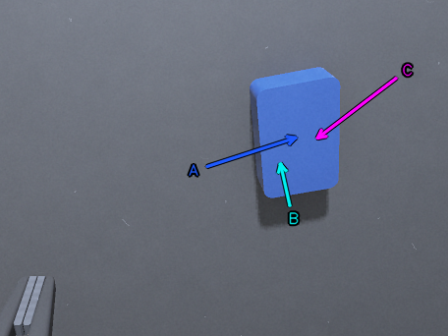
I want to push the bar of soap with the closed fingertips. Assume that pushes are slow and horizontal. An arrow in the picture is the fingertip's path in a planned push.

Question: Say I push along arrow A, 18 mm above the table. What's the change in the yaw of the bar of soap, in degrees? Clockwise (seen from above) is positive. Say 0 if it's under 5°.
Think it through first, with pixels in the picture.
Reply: The push goes from (207, 166) to (295, 137).
In the picture, it goes mostly right.
The center of mass is at (294, 135). Projected to the push's height, it's at (297, 138).
The push's line passes through the center of mass.
Pushing right, through the center of mass, slides it with almost no turn.
Answer: 0
